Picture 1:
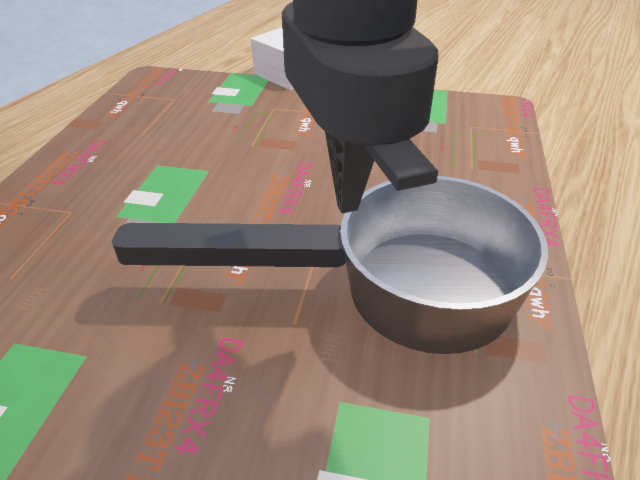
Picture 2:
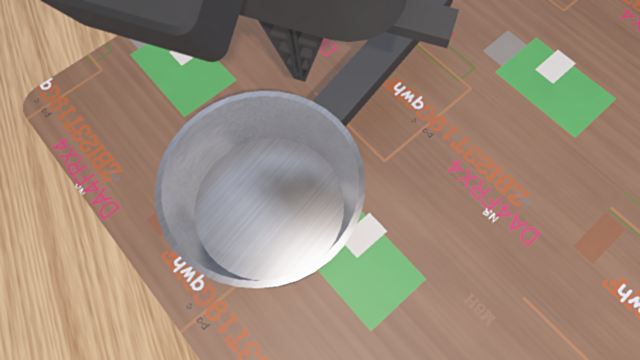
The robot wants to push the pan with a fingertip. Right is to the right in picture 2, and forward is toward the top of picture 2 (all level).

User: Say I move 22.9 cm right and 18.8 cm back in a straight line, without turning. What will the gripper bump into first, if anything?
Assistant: Nothing
